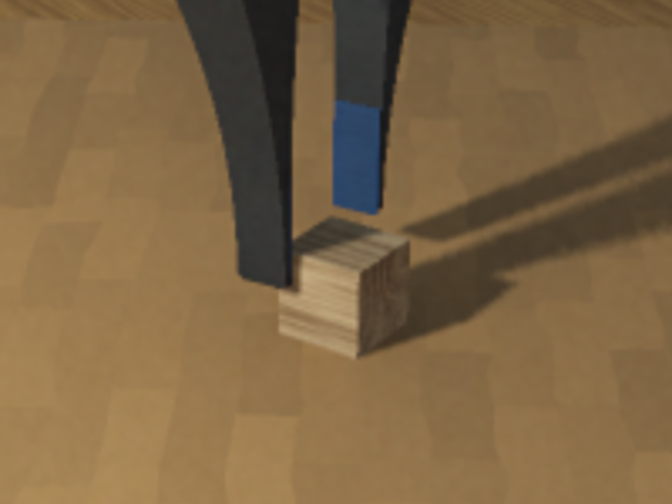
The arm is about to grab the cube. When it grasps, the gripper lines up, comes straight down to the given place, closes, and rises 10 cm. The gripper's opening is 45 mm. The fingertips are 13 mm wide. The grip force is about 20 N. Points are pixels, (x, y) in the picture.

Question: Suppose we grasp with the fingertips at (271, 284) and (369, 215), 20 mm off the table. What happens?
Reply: It's held firmly, and lifts cleanly.
